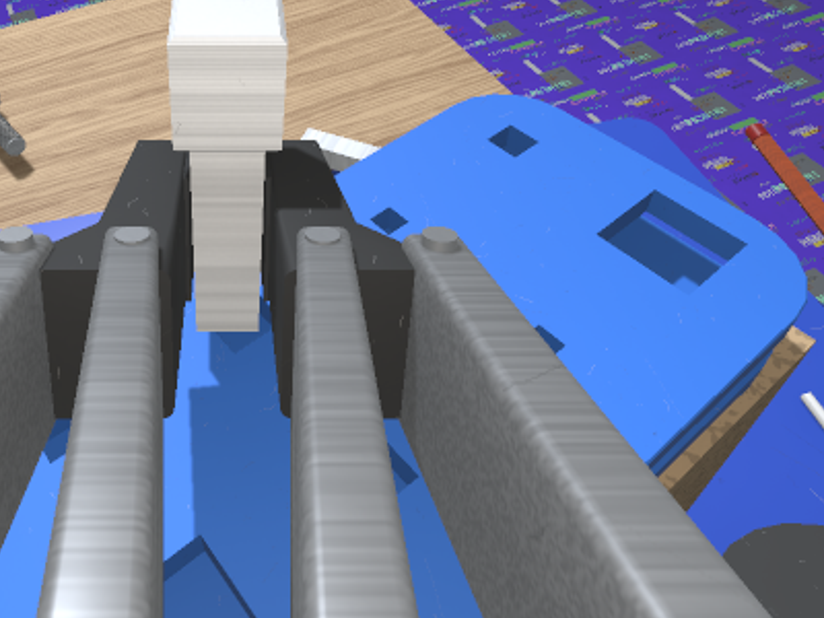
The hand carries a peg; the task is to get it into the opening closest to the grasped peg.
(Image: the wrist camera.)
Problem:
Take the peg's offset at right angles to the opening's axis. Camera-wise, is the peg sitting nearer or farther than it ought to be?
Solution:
nearer
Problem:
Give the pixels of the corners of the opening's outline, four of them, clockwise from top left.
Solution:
(199, 312), (247, 282), (283, 319), (234, 352)
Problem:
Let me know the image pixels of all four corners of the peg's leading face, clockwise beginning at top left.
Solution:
(198, 285), (256, 285), (258, 331), (196, 331)
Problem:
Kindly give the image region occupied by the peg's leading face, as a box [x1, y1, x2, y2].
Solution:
[196, 285, 258, 331]
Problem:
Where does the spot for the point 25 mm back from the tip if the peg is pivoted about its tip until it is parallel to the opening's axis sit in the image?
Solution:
(215, 226)
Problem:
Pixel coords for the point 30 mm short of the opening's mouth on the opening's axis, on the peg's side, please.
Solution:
(229, 221)
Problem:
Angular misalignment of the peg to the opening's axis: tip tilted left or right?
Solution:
Left
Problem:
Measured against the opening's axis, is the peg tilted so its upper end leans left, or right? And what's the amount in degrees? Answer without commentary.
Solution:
5° right
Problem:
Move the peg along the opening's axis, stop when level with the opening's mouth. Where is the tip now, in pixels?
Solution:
(229, 323)
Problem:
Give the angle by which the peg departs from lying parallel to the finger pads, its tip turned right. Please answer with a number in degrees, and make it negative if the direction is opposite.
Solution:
0
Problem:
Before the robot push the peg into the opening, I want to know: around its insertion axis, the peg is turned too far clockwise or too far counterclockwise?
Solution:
Too far clockwise
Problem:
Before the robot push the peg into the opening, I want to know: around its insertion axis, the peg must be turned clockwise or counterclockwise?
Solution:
Counterclockwise
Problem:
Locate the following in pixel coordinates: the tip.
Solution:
(227, 307)
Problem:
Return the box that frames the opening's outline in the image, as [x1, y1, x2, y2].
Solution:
[199, 282, 283, 352]
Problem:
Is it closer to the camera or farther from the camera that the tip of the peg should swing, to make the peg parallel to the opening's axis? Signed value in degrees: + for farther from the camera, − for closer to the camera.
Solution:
4
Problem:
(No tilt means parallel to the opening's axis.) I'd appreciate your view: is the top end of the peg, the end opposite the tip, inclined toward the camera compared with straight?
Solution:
No
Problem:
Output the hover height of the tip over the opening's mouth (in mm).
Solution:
5.7
